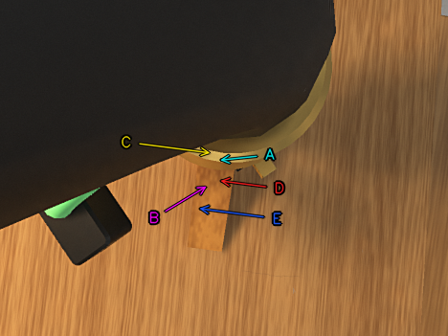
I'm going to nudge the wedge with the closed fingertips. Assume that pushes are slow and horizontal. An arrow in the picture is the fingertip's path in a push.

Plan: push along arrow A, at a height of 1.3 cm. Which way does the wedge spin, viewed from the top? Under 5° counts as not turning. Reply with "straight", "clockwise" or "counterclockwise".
counterclockwise

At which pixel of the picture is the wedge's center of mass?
[213, 180]

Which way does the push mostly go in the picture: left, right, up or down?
left

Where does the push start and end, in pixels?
From [256, 156] to [221, 159]
